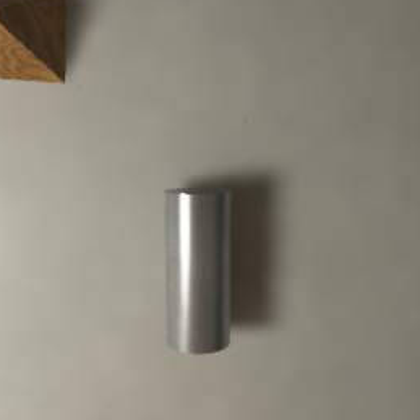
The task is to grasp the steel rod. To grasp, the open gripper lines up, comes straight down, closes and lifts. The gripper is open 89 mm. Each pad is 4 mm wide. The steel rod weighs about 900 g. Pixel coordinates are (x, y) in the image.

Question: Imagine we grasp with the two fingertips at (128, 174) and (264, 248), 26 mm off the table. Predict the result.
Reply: It slips out of the fingers as they lift.
